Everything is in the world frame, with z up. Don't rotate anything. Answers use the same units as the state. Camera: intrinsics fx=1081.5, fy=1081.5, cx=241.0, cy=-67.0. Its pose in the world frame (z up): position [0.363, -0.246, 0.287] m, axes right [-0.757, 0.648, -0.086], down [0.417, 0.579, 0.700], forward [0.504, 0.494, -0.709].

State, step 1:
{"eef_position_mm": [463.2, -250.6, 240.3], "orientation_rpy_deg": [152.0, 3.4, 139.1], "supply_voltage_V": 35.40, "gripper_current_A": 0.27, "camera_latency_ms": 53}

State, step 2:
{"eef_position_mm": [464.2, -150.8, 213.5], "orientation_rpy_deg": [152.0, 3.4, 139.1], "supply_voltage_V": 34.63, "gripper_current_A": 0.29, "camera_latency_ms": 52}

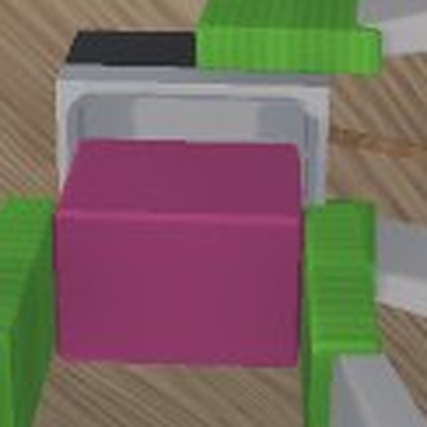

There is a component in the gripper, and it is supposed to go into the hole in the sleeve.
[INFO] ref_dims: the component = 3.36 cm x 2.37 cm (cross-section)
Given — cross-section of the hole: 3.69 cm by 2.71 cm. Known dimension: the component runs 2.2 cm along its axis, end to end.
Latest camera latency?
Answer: 52 ms
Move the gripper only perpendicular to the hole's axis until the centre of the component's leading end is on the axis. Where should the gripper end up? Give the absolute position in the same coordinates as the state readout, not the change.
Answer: [464.2, -150.8, 213.5]
